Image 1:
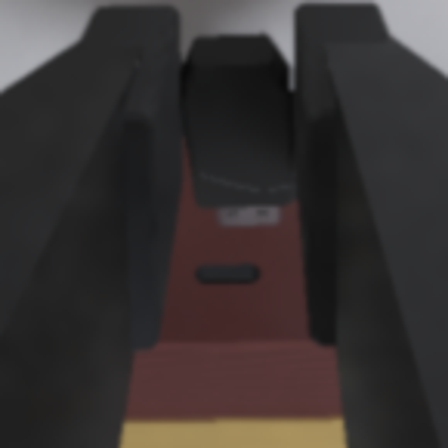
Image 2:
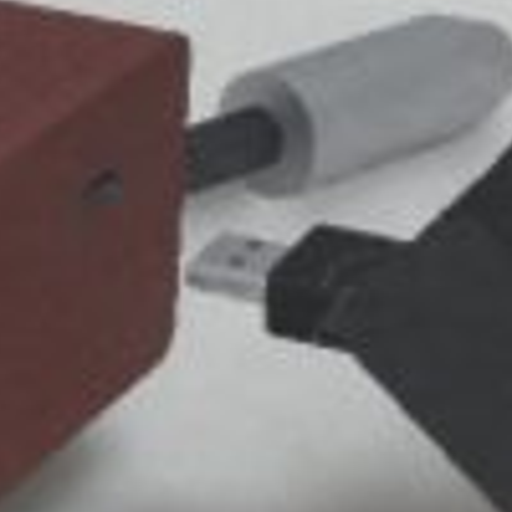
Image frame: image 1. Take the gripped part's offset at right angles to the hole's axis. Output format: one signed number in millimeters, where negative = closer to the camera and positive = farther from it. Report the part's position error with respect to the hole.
2.4

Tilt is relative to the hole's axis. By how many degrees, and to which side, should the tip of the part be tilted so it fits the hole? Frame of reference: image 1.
2° to the left

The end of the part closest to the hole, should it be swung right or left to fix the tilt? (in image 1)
It should be swung left.

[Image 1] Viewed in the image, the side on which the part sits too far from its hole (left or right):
Right

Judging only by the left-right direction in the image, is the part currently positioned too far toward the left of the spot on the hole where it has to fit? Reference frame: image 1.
No
